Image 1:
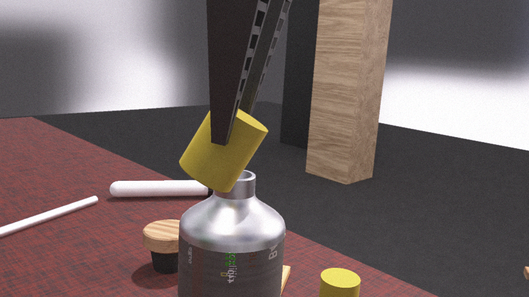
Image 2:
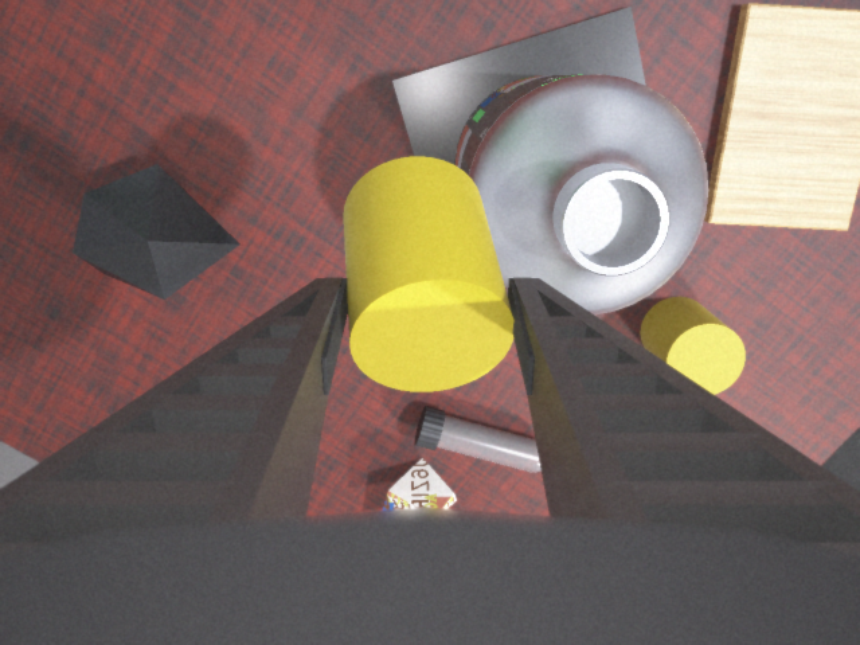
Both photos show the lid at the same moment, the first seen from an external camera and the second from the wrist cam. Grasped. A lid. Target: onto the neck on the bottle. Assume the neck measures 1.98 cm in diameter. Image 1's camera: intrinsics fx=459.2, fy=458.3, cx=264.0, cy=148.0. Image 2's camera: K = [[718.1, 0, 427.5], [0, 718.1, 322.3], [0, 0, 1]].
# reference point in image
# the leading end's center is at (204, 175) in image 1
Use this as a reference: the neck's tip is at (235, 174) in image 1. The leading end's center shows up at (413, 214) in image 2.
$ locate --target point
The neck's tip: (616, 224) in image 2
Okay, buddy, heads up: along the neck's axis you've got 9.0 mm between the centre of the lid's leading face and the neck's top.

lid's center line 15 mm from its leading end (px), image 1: (224, 144)
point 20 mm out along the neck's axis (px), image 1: (237, 133)
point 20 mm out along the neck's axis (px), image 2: (648, 248)
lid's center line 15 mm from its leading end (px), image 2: (422, 275)
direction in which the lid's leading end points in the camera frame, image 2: [-0.11, -0.72, 0.68]
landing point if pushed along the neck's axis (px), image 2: (414, 205)
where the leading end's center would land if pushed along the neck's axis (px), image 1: (204, 197)
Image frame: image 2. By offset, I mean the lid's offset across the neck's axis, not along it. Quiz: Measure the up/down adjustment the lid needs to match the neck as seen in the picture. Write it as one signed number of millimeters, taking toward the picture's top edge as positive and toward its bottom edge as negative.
-3.3 mm
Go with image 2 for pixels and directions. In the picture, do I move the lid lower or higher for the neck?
Move it lower in the picture.
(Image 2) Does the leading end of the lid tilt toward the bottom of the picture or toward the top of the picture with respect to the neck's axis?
up
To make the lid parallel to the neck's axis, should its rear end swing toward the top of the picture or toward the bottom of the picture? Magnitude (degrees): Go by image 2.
up, 28°
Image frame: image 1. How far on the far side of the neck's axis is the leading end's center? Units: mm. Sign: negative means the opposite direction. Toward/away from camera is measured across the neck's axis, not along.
-34.3
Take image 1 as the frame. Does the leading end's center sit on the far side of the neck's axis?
no
